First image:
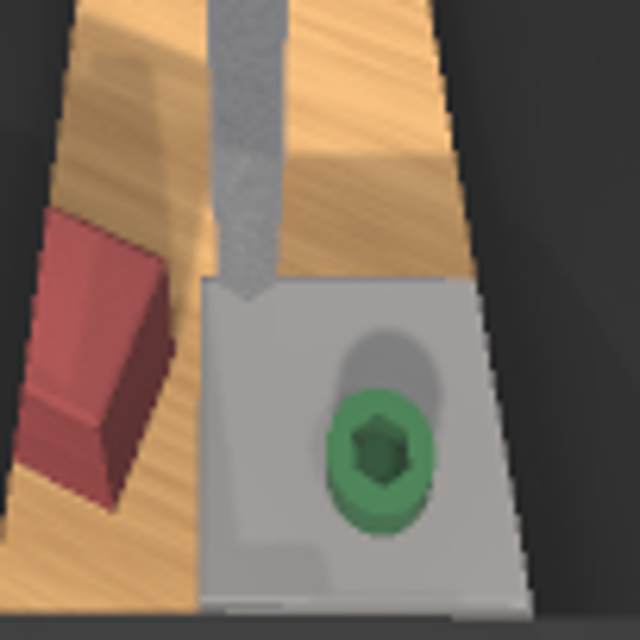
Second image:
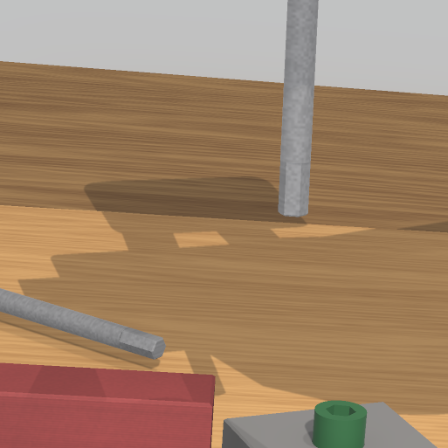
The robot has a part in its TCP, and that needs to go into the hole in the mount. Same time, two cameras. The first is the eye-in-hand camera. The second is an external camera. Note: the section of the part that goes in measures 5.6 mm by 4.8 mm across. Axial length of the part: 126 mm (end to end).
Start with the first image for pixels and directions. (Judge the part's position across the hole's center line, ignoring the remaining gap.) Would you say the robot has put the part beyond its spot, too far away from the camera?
Yes
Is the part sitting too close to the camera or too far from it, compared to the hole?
Too far
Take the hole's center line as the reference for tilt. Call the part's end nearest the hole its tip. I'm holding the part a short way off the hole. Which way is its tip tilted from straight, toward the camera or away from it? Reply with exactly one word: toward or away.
toward
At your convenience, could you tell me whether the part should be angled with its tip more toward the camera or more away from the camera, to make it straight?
Away
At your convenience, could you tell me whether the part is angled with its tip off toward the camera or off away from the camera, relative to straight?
Toward
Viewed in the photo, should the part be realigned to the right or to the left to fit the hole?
Right
